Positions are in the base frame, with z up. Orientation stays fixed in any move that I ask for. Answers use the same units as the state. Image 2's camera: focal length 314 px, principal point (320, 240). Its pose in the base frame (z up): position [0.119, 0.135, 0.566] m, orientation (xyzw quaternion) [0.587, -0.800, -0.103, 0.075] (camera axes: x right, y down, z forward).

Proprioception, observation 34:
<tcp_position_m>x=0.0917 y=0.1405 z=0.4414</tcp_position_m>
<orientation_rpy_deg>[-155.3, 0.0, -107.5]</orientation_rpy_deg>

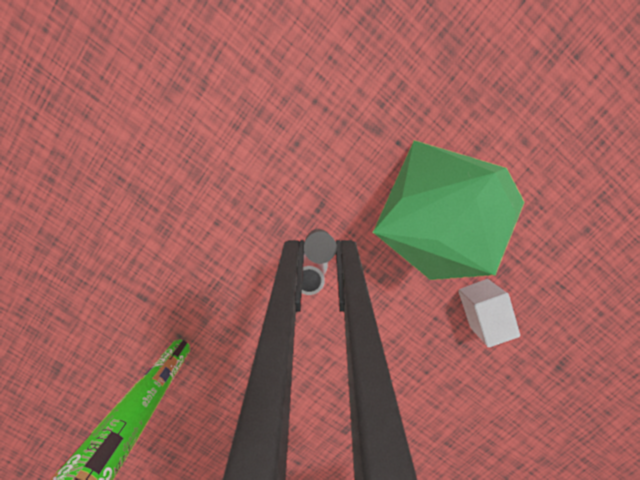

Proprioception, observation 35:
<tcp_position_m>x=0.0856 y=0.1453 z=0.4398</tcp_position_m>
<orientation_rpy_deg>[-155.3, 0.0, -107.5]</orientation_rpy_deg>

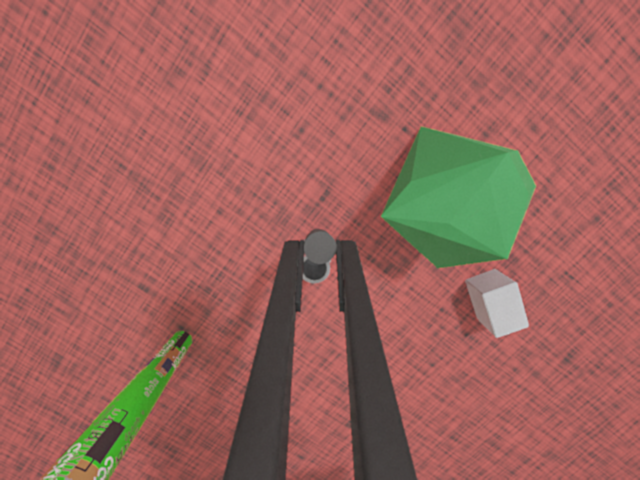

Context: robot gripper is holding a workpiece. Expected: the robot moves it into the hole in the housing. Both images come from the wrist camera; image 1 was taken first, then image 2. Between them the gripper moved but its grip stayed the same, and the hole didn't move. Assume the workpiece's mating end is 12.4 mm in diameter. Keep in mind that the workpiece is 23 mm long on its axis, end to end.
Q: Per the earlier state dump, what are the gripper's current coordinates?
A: x=0.0856 y=0.1453 z=0.4398
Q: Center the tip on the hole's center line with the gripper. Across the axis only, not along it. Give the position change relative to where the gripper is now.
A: x=-0.0166 y=0.0069 z=0.0000
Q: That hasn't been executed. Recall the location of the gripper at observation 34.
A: x=0.0917 y=0.1405 z=0.4414
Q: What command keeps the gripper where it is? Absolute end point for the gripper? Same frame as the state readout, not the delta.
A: x=0.0856 y=0.1453 z=0.4398
